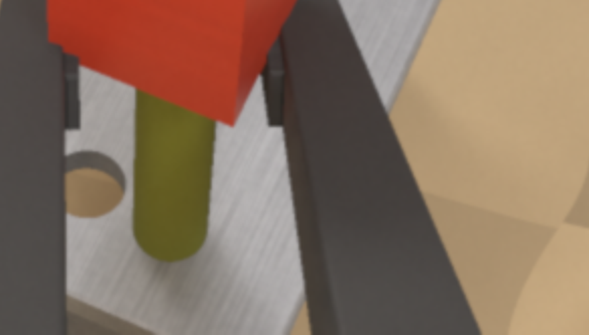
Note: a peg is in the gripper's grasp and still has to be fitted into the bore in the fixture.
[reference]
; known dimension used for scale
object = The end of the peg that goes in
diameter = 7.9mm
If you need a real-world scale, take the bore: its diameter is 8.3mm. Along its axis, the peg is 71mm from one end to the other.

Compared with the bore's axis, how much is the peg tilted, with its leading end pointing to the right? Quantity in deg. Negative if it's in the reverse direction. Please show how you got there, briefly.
Leading end at (169, 229)
30 mm back along its center line: (177, 83)
If it were straight, that would be at (184, 70)
The difference has a component of 6.4 px to the left
At about 10.76 px/mm, that's 6.4 / 10.76 = 0.6 mm
Its tail end leans asin(0.6 / 30) = 1° that way, so its leading end points to the right
So: 1
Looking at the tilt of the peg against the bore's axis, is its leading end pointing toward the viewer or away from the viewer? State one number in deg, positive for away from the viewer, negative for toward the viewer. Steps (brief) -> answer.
If it were straight, the peg would be seen about 29° from end-on
It's seen about 27° from end-on
Its tail end leans 29 - 27 = 2° toward the viewer, so its leading end points away from the viewer
So: 2
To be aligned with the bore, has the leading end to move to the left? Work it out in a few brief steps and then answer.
Leading end at (169, 229), bore at (87, 184)
Gap along the axis ≈ 0.3 mm
Pushed straight in, it lands at (169, 231)
Its miss has a component of 85.2 px to the right
Scale that way ≈ 9.54 px/mm
Offset = 85.2 / 9.54 = 8.9 mm
So: yes
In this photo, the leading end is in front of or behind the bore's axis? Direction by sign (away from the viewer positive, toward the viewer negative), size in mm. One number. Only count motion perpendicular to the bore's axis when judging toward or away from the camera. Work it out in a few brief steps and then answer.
Leading end at (169, 229), bore at (87, 184)
Gap along the axis ≈ 0.3 mm
Pushed straight in, it lands at (169, 231)
Its miss has a component of 41.5 px toward the viewer
Scale that way ≈ 8.39 px/mm
Offset = 41.5 / 8.39 = 4.9 mm
So: -4.9
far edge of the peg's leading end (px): (171, 200)
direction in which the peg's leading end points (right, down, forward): [0.02, 0.59, 0.80]
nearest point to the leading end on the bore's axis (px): (87, 182)
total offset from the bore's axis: 10.2 mm
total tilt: 3 degrees
